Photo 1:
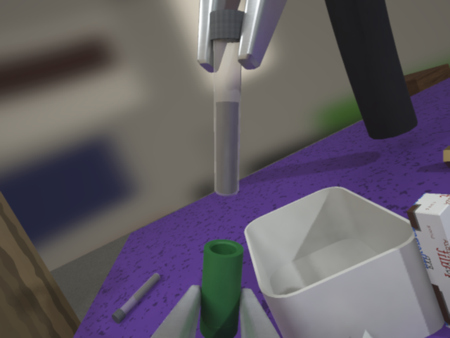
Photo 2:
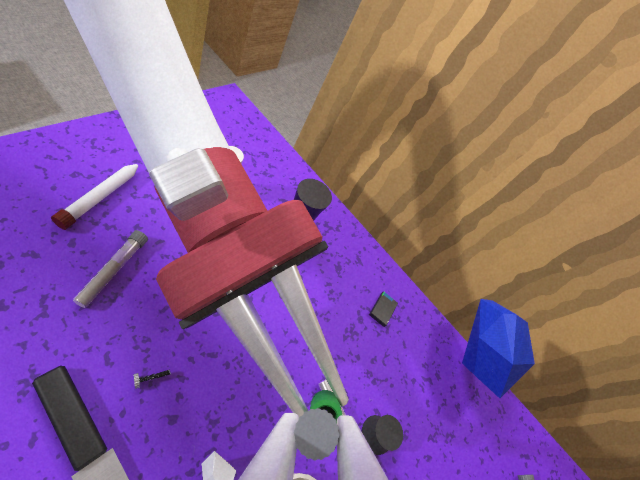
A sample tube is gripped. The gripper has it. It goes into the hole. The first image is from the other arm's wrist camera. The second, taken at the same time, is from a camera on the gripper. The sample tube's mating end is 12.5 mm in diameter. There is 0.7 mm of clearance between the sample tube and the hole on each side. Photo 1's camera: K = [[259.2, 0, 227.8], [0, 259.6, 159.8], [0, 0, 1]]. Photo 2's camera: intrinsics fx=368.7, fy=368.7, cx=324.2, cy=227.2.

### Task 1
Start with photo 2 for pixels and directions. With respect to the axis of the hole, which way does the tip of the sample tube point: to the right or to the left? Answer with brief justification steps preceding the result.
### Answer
Tip at (326, 429)
50 mm back along its center line: (321, 431)
If it were straight, that would be at (328, 458)
The difference has a component of 6.4 px to the left
At about 2.41 px/mm, that's 6.4 / 2.41 = 2.7 mm
Its tail end leans asin(2.7 / 50) = 3° that way, so its tip points to the right
Final answer: Right

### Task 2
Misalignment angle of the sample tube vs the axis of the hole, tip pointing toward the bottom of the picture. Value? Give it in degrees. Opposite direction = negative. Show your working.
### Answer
Tip at (326, 429)
50 mm back along its center line: (321, 431)
If it were straight, that would be at (328, 458)
The difference has a component of 26.1 px toward the top of the picture
At about 2.71 px/mm, that's 26.1 / 2.71 = 9.6 mm
Its tail end leans asin(9.6 / 50) = 11° that way, so its tip points toward the bottom of the picture
Final answer: 11

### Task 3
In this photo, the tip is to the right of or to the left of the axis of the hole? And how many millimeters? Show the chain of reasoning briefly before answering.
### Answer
Tip at (326, 429), hole at (325, 418)
Gap along the axis ≈ 31.0 mm
Pushed straight in, it lands at (325, 417)
Its miss has a component of 0.1 px to the right
Scale that way ≈ 1.61 px/mm
Offset = 0.1 / 1.61 = 0.1 mm
Final answer: 0.1 mm right
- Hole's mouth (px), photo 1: (223, 247)
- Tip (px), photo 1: (226, 191)
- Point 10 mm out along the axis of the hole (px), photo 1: (224, 229)
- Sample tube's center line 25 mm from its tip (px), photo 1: (227, 145)
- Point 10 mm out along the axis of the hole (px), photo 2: (325, 422)
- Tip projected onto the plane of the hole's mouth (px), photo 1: (223, 248)
